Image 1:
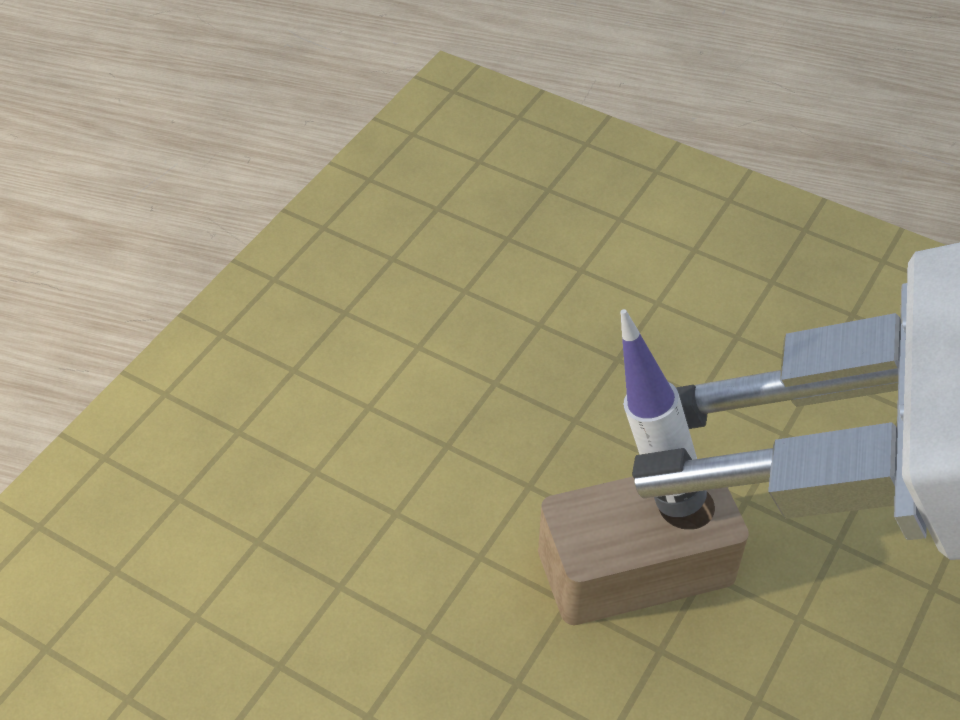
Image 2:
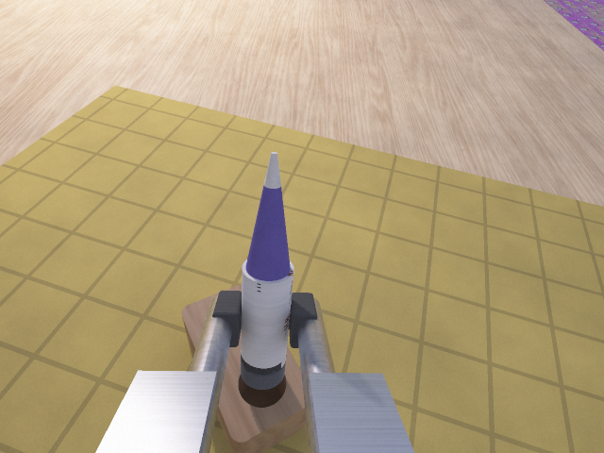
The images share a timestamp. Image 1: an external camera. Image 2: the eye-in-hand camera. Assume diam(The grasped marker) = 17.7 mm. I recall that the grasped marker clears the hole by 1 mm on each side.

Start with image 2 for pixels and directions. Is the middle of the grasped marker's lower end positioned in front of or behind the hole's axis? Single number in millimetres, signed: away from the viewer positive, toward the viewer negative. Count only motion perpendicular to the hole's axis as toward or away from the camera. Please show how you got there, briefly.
Image 2: lower end at (262, 373), hole at (262, 382)
Image 1: lower end at (681, 497), hole at (686, 505)
Let g be the gap along the axis, d the offset away from image 2's camera, and s the offset to the right in image 2
s ≈ 0.0 mm
In image 2 it looks 3.6 mm out along the axis: 0.37 g + 0.93 d = 3.6
In image 1 it looks 2.2 mm out along the axis: 0.57 g - 0.05 d + 0.82 s = 2.2
Solving: g = 4.1 mm, d = 2.3 mm
So: 2.3
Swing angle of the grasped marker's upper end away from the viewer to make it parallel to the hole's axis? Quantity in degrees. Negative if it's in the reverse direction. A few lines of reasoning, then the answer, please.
If it were straight, the grasped marker would be seen about 23° from end-on
It's seen about 41° from end-on
Its upper end leans 41 - 23 = 18° away from the viewer, so its lower end points toward the viewer
So: -18
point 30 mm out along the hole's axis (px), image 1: (697, 454)
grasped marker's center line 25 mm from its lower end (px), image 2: (265, 326)
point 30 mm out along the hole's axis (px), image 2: (263, 348)
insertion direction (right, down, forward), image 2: [-0.09, 0.69, 0.72]
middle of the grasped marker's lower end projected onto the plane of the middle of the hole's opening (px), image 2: (262, 377)
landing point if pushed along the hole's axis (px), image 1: (679, 504)
